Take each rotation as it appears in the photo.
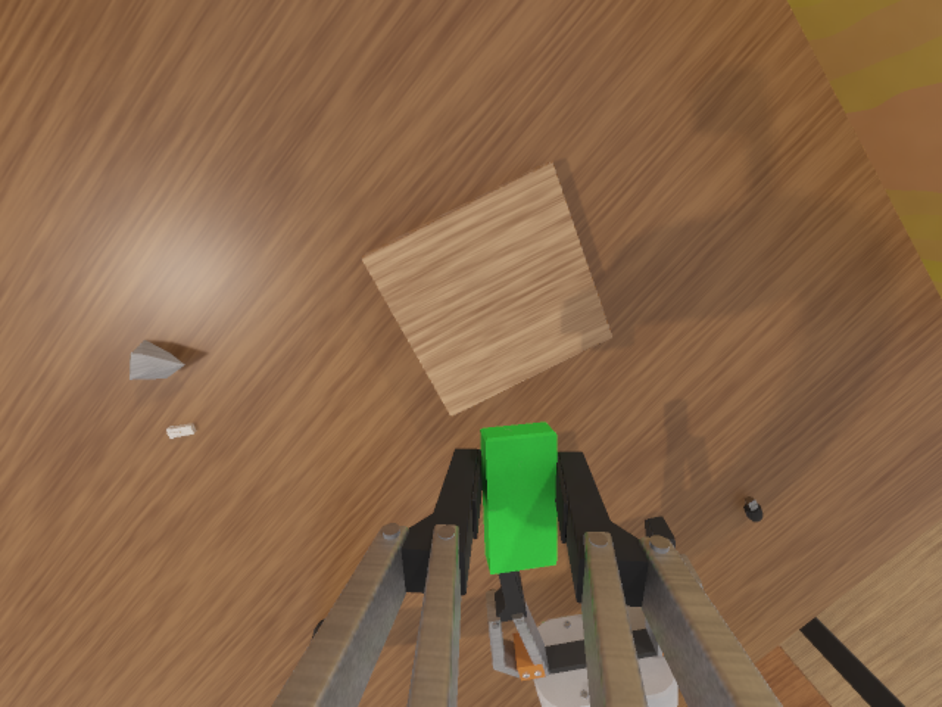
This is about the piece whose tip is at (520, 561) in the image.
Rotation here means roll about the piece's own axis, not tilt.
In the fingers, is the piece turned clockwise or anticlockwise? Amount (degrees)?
13.9° anticlockwise
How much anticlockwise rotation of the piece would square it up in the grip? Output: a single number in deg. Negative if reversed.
-13.9
